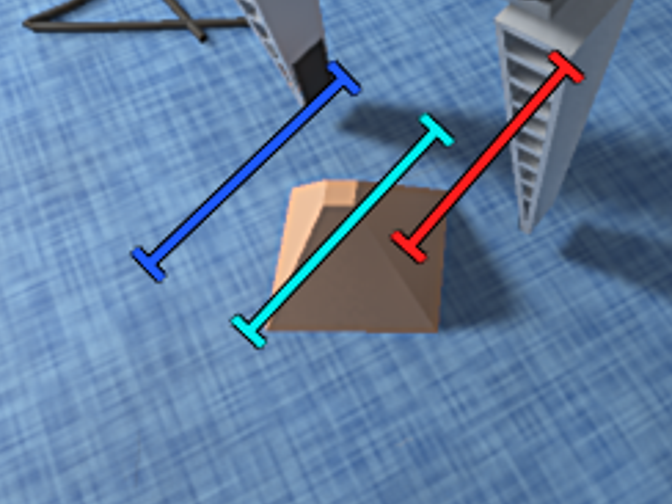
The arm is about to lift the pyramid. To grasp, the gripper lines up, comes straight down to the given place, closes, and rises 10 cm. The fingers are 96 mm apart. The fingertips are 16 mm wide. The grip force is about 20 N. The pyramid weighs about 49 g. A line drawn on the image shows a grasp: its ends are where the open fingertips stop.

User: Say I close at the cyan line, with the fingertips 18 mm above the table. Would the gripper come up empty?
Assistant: Yes.
